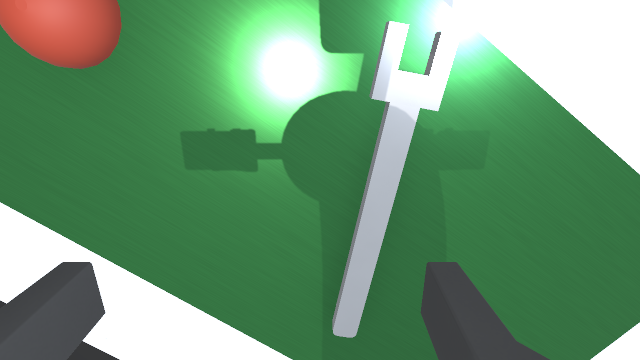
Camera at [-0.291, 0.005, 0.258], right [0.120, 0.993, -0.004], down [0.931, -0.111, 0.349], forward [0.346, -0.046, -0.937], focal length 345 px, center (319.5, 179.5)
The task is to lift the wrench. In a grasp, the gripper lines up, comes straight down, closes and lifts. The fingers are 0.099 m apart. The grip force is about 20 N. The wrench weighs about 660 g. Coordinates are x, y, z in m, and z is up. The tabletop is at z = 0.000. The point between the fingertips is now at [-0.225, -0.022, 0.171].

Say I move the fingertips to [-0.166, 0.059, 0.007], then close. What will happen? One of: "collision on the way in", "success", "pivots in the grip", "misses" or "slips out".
success

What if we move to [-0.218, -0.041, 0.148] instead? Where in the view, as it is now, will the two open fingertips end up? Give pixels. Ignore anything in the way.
[92, 269] and [354, 269]

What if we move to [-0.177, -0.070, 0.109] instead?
[113, 297] and [300, 297]

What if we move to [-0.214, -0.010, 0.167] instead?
[154, 305] and [458, 305]

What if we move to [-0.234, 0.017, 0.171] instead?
[216, 252] and [556, 252]

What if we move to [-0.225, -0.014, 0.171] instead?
[121, 286] and [447, 286]
